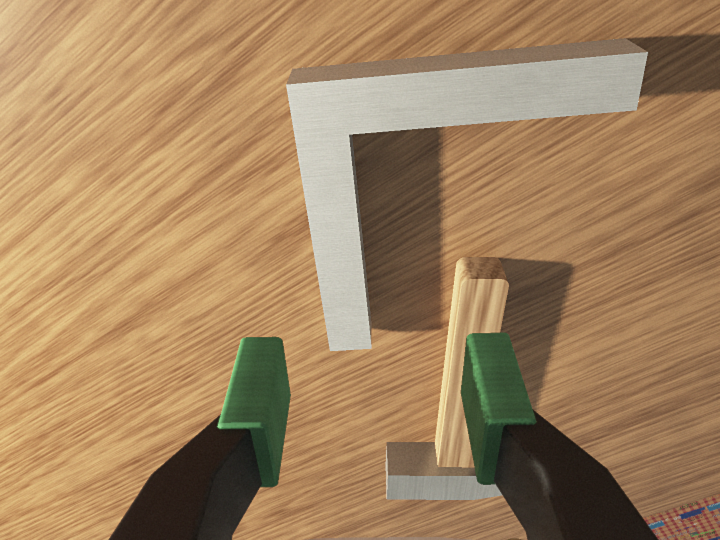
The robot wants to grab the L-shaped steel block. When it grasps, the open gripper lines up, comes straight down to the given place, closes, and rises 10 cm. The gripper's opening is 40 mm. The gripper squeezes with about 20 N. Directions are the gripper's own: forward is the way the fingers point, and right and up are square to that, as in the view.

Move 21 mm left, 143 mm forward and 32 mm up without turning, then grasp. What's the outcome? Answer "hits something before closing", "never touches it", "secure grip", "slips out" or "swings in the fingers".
hits something before closing

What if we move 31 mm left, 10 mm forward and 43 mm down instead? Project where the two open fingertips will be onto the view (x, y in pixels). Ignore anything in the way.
[201, 450] and [339, 448]

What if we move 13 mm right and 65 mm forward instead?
[350, 223] and [474, 220]

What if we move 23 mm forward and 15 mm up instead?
[291, 257] and [453, 254]
